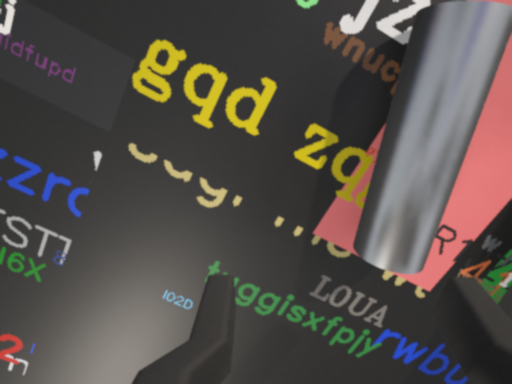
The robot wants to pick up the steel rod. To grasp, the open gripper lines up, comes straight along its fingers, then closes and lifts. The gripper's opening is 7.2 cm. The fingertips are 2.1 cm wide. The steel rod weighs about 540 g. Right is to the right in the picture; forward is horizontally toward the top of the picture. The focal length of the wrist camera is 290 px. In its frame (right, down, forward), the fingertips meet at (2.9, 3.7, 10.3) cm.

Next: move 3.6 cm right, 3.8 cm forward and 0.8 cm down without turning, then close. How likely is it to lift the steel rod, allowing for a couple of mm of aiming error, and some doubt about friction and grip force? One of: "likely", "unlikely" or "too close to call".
unlikely
